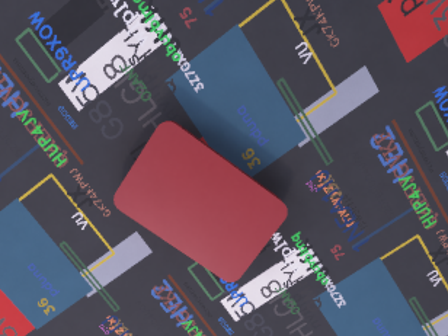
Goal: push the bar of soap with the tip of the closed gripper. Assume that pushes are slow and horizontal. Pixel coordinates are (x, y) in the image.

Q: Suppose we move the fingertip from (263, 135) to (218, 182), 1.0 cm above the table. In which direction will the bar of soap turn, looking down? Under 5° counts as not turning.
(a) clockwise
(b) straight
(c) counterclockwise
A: b
